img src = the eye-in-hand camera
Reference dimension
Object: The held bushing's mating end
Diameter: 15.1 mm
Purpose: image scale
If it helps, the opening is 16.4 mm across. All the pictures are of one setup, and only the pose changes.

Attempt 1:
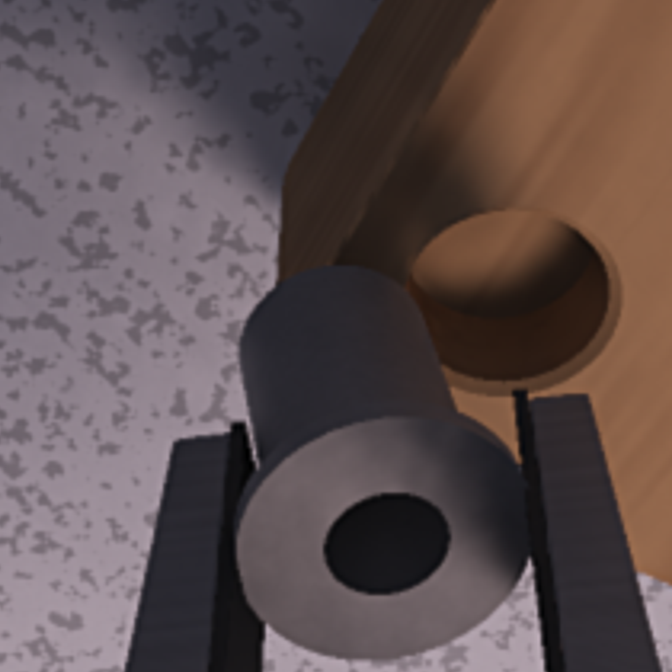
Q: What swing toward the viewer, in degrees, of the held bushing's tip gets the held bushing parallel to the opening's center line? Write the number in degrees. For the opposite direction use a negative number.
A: +4
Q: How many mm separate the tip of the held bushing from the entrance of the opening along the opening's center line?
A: 2.8 mm

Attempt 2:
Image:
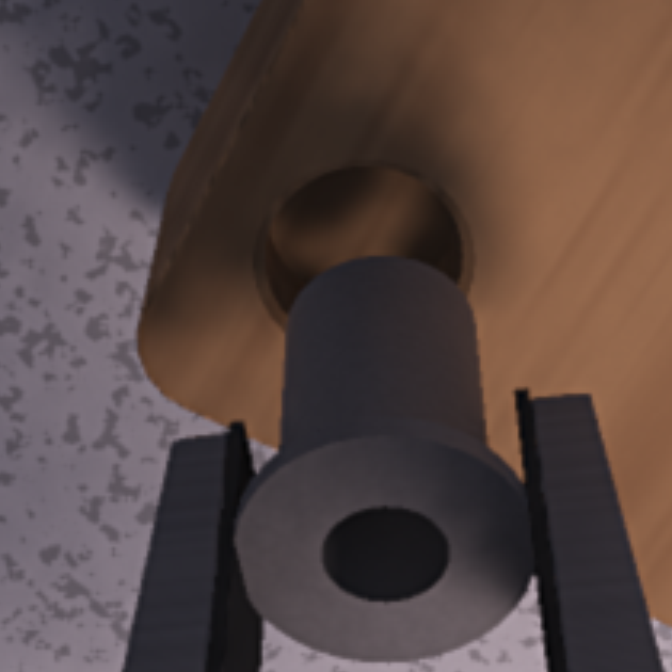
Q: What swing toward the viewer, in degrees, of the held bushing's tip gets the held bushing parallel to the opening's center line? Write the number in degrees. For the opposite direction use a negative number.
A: -8
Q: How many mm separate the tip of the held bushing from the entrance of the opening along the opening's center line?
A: 7.8 mm
